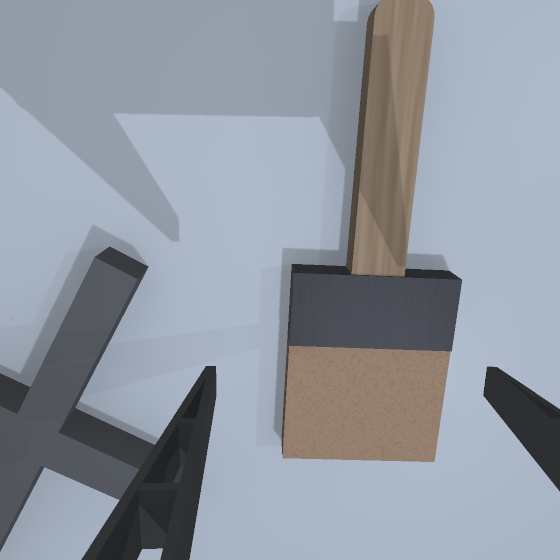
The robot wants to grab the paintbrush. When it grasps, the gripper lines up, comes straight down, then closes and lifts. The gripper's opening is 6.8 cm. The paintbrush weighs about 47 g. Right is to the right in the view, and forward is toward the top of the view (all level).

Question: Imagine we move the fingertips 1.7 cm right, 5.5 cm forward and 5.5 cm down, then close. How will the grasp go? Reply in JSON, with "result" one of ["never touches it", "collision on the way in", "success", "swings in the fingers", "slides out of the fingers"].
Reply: {"result": "success"}

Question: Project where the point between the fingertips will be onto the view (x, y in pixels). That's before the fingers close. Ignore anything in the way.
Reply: [380, 151]

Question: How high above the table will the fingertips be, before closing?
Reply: 0.6 cm

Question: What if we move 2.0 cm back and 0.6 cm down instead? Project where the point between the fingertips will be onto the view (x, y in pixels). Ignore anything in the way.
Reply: [345, 439]

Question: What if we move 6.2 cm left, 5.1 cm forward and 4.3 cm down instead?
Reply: [129, 164]

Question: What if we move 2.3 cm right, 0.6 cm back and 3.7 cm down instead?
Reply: [402, 344]

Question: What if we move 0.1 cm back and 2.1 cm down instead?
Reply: [339, 352]

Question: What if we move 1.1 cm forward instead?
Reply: [353, 338]

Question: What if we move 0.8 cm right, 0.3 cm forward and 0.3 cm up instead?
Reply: [384, 373]
